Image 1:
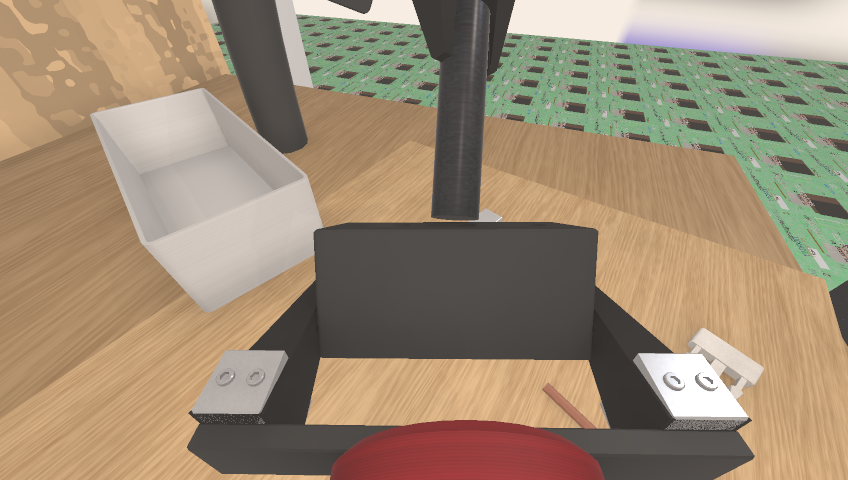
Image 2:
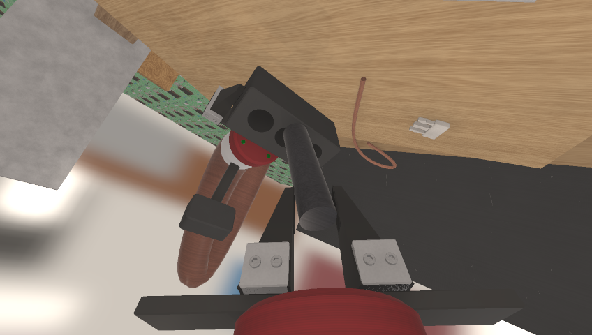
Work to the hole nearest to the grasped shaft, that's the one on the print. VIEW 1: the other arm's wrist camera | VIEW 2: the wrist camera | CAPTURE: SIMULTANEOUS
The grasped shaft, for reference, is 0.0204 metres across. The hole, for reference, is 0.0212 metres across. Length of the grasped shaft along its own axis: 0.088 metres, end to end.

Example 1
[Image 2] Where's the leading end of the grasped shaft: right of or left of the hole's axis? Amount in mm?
right, 7.0 mm

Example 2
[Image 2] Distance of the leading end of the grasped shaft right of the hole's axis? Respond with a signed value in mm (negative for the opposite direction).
7.0

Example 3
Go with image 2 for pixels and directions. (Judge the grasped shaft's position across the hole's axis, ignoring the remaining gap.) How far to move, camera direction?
5.7 mm away from the camera.

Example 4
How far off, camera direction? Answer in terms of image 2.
5.7 mm too close to the camera.

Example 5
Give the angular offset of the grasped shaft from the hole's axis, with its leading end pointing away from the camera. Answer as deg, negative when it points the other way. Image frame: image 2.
4

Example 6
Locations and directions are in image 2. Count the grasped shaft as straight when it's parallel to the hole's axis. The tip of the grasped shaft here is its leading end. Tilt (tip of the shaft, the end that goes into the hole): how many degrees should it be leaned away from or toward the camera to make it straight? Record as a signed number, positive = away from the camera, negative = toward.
-4°

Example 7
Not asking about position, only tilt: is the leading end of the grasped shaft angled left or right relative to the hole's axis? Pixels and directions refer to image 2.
left

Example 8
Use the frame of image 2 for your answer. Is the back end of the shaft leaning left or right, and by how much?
Right, 8°
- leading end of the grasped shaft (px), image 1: (454, 218)
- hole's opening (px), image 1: (450, 224)
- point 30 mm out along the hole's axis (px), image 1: (451, 147)
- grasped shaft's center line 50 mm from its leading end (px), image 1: (461, 102)
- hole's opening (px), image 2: (287, 137)
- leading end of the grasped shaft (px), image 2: (295, 134)
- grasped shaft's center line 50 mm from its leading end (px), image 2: (306, 172)
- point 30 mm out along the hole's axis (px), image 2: (286, 161)
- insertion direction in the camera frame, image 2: [-0.01, -0.69, 0.73]
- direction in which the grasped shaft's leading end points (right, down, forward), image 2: [-0.14, -0.63, 0.77]
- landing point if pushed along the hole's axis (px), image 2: (295, 132)
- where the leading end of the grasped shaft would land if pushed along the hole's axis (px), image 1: (454, 223)
